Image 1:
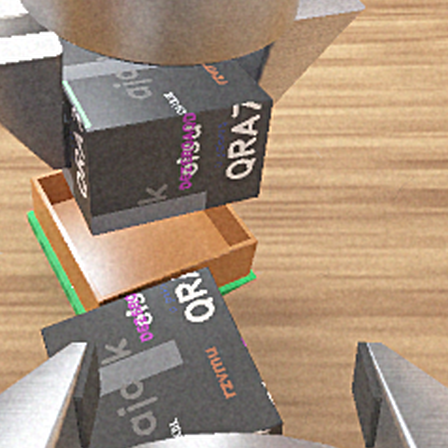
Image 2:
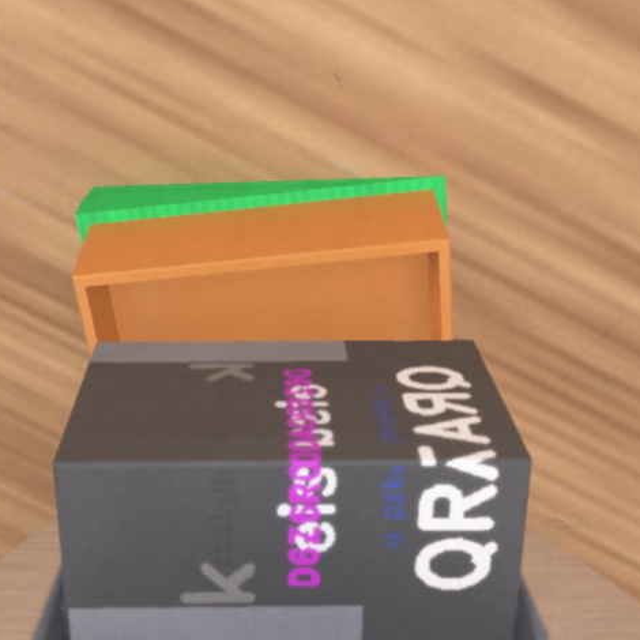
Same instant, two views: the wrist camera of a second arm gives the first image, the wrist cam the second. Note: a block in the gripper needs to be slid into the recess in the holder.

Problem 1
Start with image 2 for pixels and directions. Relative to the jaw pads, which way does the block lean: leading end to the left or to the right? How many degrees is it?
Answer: left, 1°

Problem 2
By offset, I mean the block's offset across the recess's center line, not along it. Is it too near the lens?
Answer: No

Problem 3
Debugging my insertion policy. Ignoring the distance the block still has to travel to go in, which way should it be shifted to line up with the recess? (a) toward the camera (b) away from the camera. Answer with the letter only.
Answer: a

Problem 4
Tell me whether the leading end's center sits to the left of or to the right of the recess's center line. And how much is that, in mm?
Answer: right, 1 mm

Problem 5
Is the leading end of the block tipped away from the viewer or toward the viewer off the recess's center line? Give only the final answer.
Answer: away

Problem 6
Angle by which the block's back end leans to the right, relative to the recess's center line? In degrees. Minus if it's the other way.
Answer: 1

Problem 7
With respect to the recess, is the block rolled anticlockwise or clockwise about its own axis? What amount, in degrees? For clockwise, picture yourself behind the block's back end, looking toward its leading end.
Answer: clockwise, 6°

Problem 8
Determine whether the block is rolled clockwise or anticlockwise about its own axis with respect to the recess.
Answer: clockwise
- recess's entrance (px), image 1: [142, 208]
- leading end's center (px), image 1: [148, 165]
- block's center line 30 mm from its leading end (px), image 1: [149, 83]
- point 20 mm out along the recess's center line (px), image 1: [144, 167]
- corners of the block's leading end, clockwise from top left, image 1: [45, 136], [191, 110], [258, 197], [92, 237]
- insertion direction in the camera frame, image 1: [-0.12, 0.66, 0.74]
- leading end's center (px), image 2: [284, 502]
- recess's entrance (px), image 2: [279, 415]
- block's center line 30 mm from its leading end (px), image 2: [290, 629]
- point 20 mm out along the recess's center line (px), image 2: [280, 490]
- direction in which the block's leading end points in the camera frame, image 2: [-0.01, -0.37, 0.93]
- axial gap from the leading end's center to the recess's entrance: 22 mm
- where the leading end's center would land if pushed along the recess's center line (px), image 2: [283, 420]
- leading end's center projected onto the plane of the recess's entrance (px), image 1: [145, 210]

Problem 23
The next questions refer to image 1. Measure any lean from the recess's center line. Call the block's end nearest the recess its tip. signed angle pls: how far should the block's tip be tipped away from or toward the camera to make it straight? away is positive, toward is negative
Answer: +8°

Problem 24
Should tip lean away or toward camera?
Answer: away
